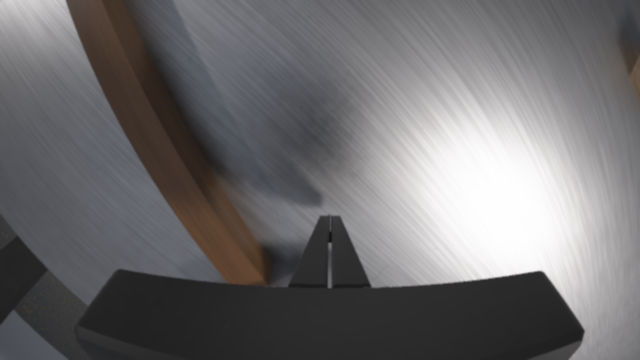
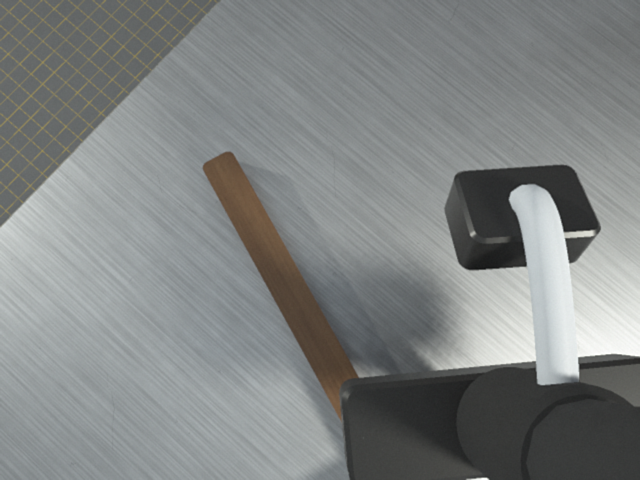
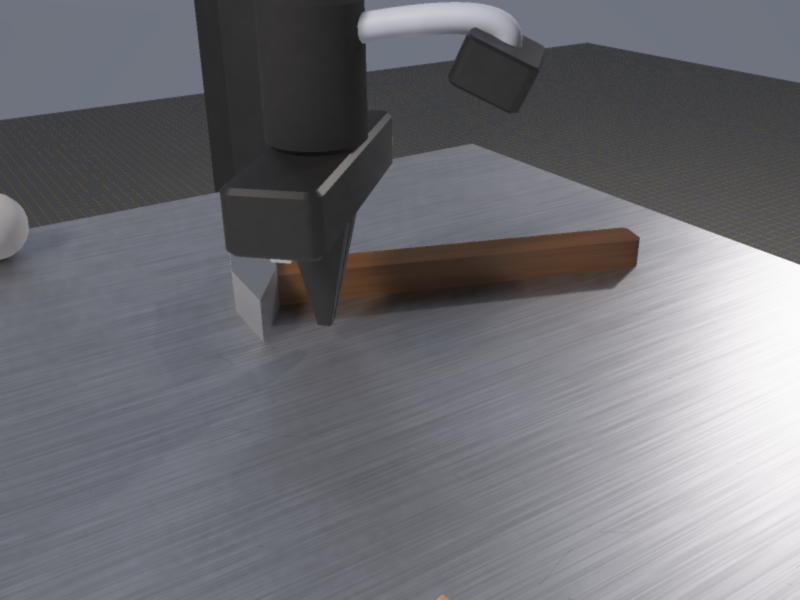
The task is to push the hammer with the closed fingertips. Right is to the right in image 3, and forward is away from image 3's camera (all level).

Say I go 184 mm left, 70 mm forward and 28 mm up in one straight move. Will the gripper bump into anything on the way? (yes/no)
yes
